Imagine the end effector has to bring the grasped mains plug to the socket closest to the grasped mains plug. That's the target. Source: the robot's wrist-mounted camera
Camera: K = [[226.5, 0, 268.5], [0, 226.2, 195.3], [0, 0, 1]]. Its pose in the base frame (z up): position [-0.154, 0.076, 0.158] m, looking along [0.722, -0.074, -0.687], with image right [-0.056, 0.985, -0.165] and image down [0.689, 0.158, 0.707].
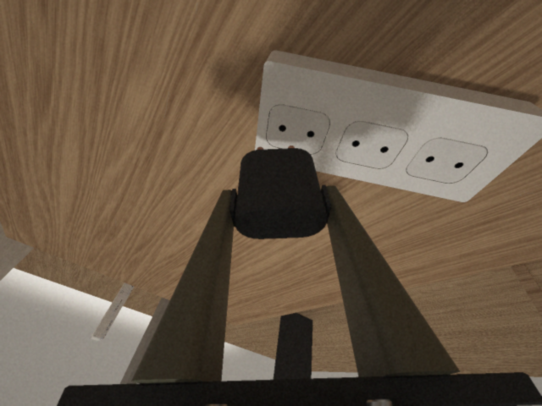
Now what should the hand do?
Tilt the grasped mains plug's tail end 11° left, pivoting on its leading end. Roll it 10° clockwise, as seen from its tail end. Shift the grasped mains plug 11 mm right and 4 mm to the near side. Then slide it straight in.
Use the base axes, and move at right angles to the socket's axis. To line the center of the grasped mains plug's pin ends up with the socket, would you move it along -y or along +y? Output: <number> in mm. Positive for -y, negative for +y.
-11
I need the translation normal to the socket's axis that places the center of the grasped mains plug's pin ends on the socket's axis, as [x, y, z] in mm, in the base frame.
[-3.2, 11.0, 0.0]
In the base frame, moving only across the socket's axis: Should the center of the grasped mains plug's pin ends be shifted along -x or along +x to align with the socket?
-x
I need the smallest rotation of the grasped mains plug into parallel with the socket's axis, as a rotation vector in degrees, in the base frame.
[11, 0, 0]
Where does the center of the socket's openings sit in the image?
(296, 131)
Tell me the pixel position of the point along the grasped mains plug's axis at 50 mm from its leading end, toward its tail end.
(280, 210)
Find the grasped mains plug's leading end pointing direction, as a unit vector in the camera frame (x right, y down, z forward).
[-0.02, -0.73, 0.69]
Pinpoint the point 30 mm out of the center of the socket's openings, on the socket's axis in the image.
(292, 158)
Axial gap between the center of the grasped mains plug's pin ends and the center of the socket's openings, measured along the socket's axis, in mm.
18 mm
